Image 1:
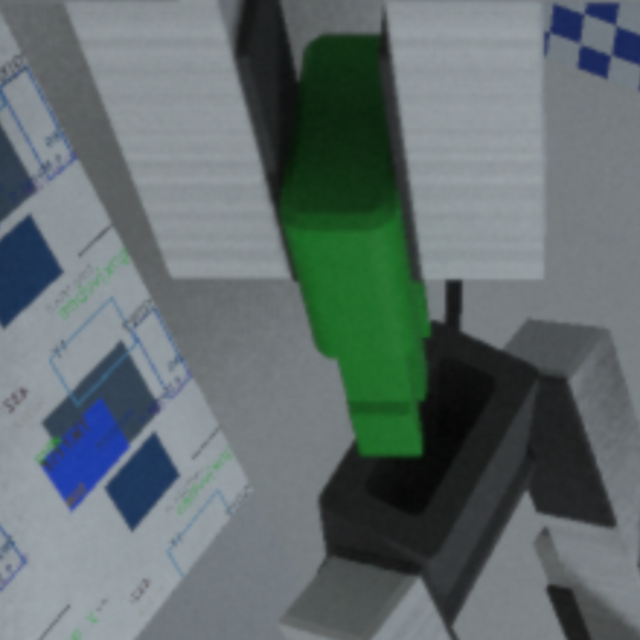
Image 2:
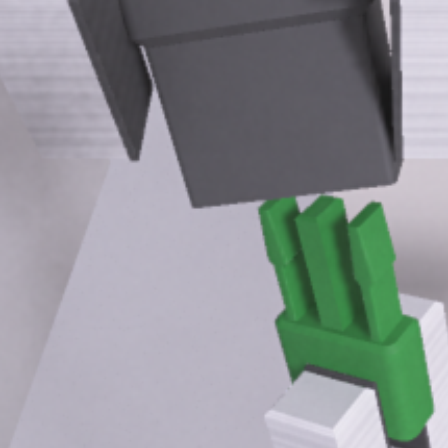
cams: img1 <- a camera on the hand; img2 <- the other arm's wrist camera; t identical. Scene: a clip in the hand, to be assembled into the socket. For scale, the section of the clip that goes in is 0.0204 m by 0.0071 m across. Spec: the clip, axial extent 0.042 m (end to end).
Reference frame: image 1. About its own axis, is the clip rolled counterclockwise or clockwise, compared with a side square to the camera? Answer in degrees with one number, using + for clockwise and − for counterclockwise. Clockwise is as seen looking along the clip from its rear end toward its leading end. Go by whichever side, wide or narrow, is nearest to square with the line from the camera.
12.5
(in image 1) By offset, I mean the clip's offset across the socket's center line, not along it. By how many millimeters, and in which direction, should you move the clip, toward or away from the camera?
2.3 mm toward the camera
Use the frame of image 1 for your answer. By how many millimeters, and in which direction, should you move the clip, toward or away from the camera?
2.3 mm toward the camera
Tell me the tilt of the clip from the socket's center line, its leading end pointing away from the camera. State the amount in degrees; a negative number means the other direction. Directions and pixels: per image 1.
-5.4
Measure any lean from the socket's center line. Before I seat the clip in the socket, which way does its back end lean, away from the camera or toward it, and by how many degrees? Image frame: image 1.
Away from the camera, by 5.4 degrees.
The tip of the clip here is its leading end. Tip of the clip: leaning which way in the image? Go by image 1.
Right
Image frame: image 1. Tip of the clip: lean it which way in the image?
Left
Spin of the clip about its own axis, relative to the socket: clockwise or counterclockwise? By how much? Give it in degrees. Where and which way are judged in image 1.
24.7° counterclockwise
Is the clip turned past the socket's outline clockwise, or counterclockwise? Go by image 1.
counterclockwise
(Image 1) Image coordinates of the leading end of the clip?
(396, 387)
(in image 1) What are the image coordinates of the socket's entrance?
(432, 433)
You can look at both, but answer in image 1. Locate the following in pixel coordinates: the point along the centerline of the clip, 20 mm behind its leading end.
(375, 277)
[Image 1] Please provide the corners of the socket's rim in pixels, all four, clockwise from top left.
(443, 352), (501, 379), (419, 520), (359, 490)
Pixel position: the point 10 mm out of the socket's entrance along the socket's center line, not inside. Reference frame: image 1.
(433, 393)
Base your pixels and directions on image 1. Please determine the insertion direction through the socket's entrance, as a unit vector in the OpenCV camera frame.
[-0.10, 0.44, 0.89]
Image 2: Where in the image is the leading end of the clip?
(318, 205)
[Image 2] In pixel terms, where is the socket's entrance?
(302, 174)
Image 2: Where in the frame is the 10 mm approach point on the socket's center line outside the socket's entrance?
(317, 237)
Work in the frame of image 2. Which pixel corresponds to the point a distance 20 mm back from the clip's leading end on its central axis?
(343, 310)
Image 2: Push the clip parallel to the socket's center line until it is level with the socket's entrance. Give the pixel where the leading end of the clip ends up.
(308, 162)
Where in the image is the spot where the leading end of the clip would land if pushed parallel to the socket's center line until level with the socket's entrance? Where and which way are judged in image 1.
(396, 416)
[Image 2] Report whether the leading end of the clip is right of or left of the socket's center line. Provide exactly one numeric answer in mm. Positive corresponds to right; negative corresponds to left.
1.3
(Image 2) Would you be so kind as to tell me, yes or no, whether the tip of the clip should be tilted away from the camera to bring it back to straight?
Yes
